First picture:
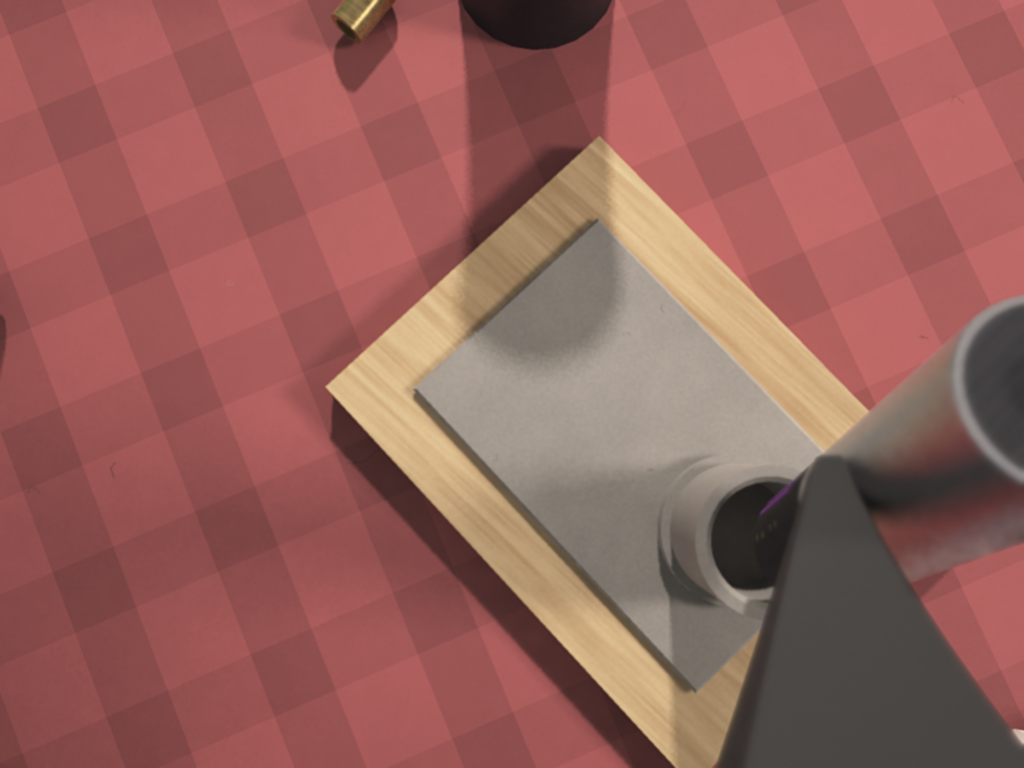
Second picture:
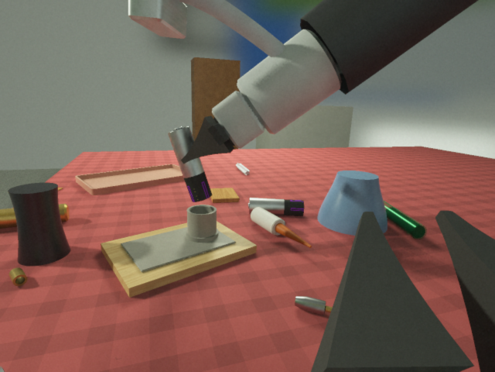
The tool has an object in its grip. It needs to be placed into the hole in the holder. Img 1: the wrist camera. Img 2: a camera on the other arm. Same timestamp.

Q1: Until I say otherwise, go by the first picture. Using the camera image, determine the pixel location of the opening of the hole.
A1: [772, 542]
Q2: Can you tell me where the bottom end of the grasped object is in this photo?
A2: [814, 547]
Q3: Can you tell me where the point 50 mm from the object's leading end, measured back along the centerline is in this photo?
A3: [960, 459]
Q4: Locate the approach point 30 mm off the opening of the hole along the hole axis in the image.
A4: [840, 565]
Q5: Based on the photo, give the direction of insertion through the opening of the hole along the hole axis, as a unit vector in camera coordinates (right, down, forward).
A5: [0.00, 0.09, 1.00]
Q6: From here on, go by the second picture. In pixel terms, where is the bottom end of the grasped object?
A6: [202, 198]
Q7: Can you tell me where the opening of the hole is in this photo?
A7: [201, 209]
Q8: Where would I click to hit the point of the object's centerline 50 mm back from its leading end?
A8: [185, 149]
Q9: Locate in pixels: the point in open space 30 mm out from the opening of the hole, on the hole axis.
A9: [201, 180]
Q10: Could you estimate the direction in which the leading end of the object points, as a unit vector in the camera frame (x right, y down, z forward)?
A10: [0.28, 0.93, 0.25]
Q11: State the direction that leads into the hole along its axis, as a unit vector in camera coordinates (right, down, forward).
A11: [-0.03, 0.96, 0.27]
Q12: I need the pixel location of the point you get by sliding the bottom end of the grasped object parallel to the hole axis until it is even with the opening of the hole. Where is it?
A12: [202, 208]
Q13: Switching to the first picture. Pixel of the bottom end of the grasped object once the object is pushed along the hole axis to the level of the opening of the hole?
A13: [792, 540]
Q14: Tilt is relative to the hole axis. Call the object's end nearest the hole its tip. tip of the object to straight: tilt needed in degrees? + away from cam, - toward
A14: -7°
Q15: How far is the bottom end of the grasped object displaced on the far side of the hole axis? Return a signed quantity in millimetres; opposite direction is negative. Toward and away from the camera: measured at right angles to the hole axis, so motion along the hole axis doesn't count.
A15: 3
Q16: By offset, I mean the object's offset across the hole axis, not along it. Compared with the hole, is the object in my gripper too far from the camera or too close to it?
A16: It's too far from the camera.
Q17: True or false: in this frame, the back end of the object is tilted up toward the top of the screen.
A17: True
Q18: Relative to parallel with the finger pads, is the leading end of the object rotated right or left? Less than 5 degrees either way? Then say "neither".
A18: neither
